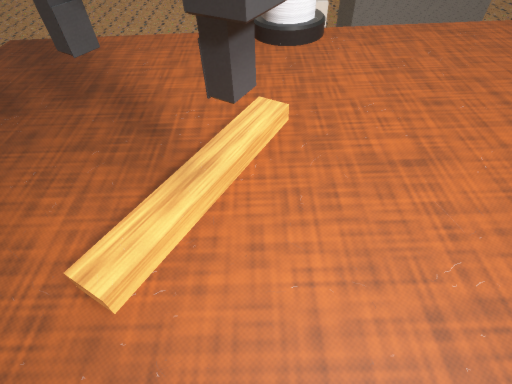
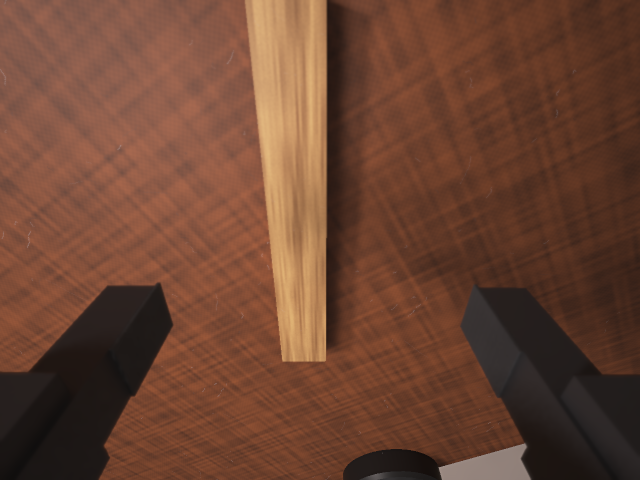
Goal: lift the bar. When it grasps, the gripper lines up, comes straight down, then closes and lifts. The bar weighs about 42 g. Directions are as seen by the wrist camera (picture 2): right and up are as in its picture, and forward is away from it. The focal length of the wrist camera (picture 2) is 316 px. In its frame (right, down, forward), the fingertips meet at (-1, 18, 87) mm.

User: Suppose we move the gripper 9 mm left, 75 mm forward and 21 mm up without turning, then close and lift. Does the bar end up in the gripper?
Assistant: Yes

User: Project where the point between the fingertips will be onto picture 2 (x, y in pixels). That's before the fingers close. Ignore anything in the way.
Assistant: (300, 233)
